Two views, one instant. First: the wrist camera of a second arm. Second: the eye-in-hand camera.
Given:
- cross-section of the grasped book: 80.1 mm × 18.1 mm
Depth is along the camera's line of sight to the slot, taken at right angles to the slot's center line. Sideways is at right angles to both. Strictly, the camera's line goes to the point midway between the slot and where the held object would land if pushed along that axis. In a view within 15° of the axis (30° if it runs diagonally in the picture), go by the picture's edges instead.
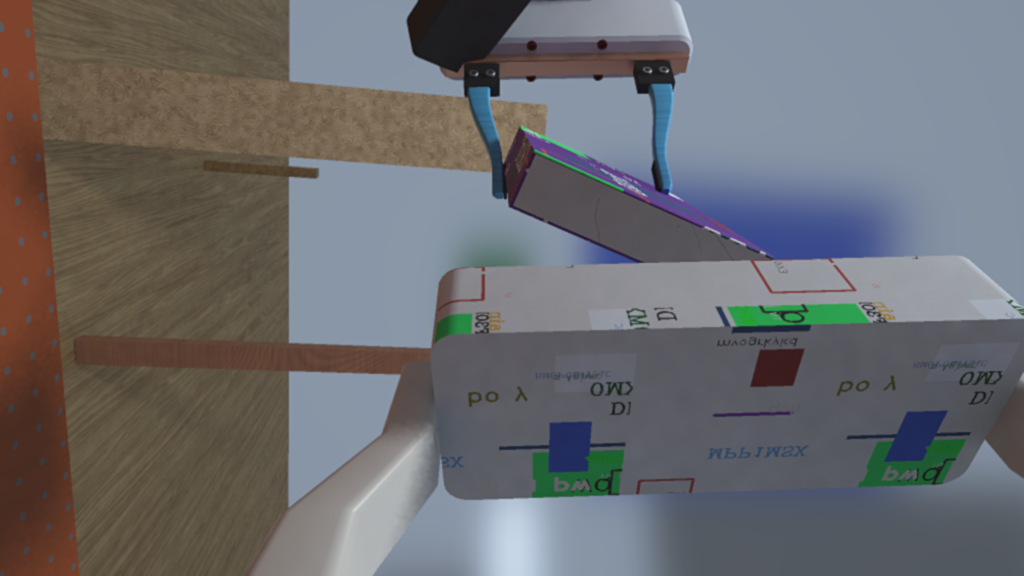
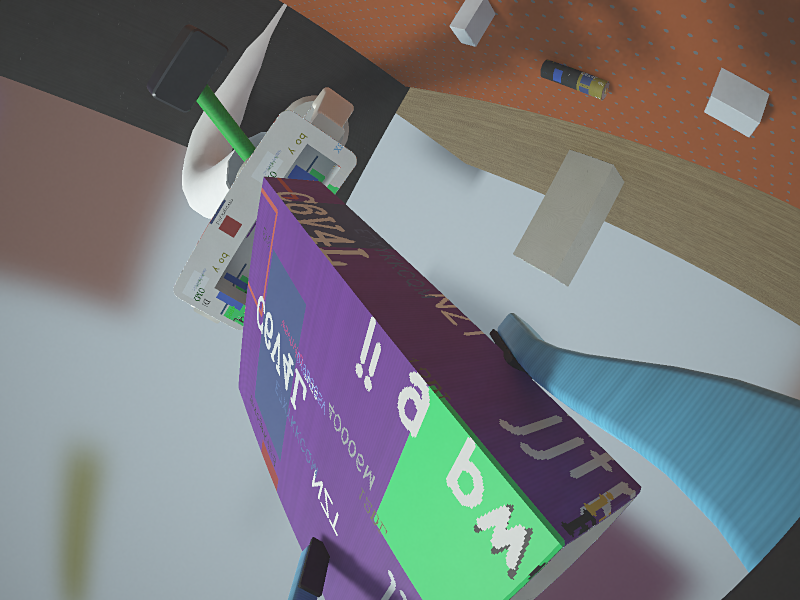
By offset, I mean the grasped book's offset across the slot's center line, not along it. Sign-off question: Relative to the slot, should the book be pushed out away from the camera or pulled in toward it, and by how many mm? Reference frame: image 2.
In toward the camera, 7 mm

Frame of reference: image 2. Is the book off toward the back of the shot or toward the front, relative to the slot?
Toward the back

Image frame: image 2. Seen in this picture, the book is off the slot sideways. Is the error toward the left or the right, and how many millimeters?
Toward the left, 1 mm

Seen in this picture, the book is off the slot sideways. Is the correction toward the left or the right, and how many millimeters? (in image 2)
Toward the right, 1 mm

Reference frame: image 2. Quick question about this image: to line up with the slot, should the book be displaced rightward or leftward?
It should be displaced rightward.

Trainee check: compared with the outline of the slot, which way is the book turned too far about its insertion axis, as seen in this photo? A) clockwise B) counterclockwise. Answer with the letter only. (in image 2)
B

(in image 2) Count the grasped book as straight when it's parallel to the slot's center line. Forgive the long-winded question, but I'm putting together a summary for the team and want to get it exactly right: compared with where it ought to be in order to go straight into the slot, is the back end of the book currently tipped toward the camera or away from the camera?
Away

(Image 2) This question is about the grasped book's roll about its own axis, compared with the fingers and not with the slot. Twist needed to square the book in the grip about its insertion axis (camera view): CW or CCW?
CW

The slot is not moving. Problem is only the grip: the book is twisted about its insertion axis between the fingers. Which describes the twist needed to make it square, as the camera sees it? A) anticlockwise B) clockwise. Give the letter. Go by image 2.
B

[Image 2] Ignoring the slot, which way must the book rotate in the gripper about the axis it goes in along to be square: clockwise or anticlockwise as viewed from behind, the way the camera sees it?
clockwise

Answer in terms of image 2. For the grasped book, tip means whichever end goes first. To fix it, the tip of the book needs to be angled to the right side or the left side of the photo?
It needs to be angled to the right side.

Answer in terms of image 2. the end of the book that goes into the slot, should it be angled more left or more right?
right

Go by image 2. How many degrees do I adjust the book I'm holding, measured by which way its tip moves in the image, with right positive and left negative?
15°
